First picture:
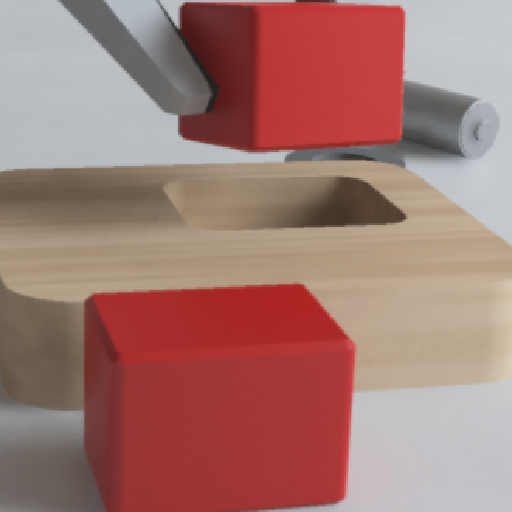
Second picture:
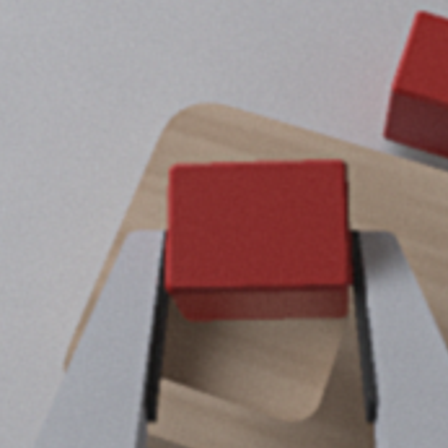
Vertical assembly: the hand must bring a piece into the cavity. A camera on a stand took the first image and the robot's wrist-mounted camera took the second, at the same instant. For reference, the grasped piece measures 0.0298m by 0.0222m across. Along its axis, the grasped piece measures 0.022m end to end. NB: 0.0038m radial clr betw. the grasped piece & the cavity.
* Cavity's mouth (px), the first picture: [282, 201]
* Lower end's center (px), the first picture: [289, 141]
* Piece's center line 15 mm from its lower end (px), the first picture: [291, 47]
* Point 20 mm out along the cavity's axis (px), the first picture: [287, 84]
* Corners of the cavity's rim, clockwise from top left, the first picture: [156, 181], [359, 175], [416, 223], [193, 231]
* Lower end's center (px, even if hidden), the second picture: [265, 260]
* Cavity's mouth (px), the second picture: [241, 324]
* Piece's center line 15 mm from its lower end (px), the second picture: [260, 236]
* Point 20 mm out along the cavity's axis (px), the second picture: [237, 286]
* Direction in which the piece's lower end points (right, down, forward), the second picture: [0.06, 0.28, 0.96]
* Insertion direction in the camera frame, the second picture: [0.01, 0.39, 0.92]
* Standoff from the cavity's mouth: 13 mm
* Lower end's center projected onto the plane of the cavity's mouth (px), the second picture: [266, 285]
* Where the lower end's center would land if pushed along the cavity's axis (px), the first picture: [285, 216]
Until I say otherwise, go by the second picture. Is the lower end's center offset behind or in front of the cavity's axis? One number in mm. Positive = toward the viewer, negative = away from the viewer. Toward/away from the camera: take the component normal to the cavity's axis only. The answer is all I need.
-7
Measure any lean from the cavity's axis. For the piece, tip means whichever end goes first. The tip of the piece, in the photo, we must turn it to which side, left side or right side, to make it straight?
left
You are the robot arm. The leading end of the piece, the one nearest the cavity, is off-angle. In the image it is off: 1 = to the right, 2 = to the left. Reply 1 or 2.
1
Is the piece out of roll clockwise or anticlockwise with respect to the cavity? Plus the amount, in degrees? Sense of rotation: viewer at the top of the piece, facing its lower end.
19.4 degrees anticlockwise
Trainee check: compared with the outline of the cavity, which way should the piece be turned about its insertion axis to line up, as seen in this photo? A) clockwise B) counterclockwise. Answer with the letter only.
A
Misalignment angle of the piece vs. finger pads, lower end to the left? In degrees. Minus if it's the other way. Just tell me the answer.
-3.7
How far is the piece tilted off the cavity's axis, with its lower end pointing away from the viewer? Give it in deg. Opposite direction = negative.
6.5
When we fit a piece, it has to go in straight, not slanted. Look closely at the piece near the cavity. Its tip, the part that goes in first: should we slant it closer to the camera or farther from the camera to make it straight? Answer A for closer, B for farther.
A
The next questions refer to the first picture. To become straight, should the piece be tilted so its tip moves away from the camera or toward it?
It should be tilted so its tip moves away from the camera.
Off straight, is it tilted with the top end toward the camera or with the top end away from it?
Top away
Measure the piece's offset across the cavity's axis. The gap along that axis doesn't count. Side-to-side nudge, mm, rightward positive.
-1 mm
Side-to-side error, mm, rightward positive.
1 mm
